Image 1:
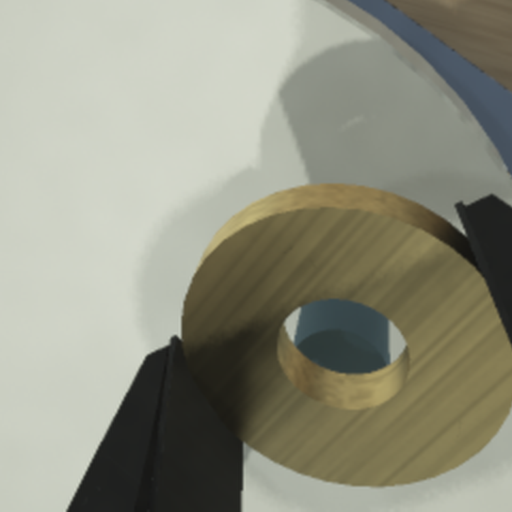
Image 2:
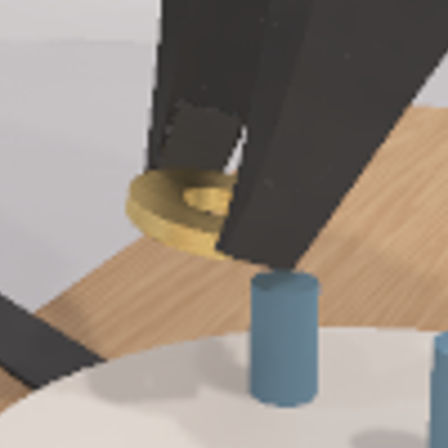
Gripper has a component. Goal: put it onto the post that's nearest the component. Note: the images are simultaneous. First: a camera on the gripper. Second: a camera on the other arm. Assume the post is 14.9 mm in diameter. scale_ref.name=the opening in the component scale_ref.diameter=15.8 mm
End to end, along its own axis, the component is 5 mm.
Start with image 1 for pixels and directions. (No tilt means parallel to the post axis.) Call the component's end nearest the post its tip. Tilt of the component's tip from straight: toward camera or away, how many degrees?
Toward, 10°

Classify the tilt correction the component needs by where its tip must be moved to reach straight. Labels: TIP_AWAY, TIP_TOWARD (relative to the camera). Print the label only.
TIP_AWAY

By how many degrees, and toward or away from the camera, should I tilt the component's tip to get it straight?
10 degrees, away from the camera.

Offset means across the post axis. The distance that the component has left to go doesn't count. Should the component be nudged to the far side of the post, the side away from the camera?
Yes

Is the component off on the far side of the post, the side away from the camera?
No
